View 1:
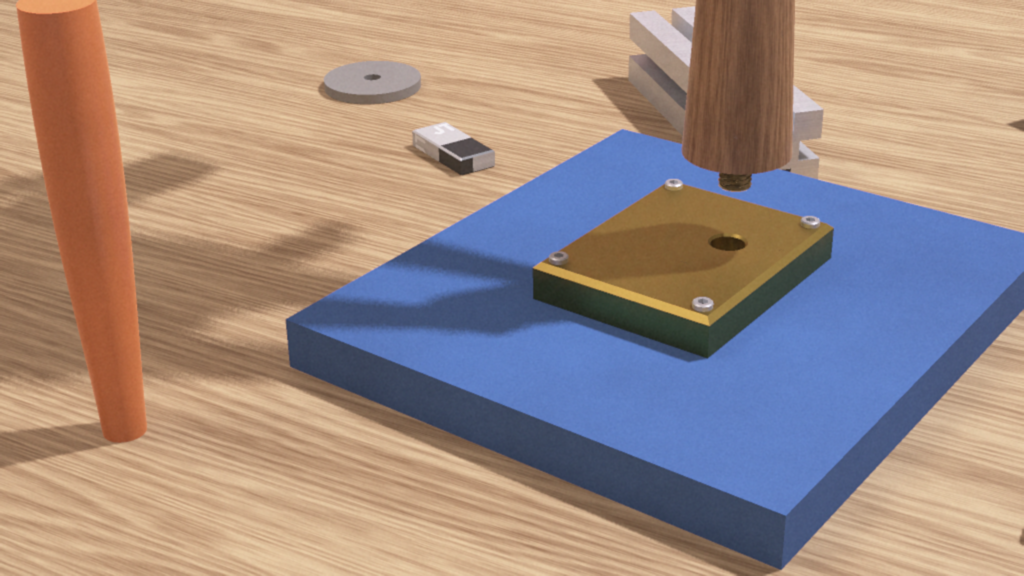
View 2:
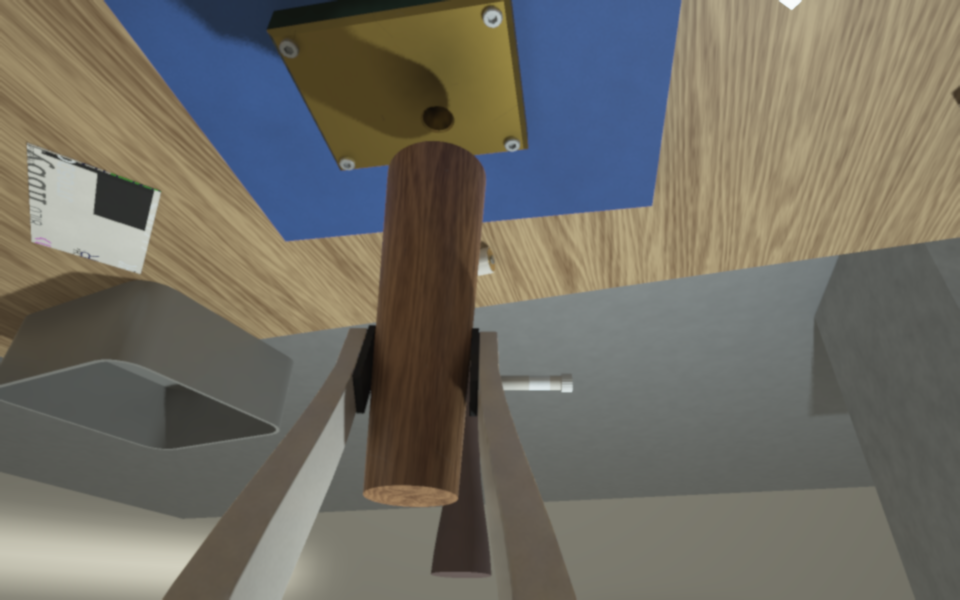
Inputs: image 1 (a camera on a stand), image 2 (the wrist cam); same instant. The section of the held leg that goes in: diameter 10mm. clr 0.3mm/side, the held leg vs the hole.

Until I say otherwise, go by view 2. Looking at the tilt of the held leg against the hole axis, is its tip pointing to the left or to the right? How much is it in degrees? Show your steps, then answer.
Tip at (439, 155)
50 mm back along its center line: (428, 278)
If it were straight, that would be at (428, 278)
The difference has a component of 0.0 px to the left
At about 3.49 px/mm, that's 0.0 / 3.49 = 0.0 mm
Its back end leans asin(0.0 / 50) = 0° that way
Answer: 0°
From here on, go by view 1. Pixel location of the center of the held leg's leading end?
(734, 185)
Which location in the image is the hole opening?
(728, 242)
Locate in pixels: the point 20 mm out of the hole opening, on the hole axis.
(731, 180)
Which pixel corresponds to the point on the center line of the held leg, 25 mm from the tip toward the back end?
(739, 106)
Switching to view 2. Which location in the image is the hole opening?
(437, 119)
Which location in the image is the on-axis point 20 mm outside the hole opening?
(434, 159)
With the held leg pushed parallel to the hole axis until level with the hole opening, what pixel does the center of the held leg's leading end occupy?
(442, 120)
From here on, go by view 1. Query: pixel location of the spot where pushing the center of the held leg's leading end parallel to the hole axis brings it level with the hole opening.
(731, 240)
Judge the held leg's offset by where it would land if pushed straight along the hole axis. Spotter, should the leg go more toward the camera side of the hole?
Yes
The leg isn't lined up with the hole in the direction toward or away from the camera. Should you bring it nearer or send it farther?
Nearer
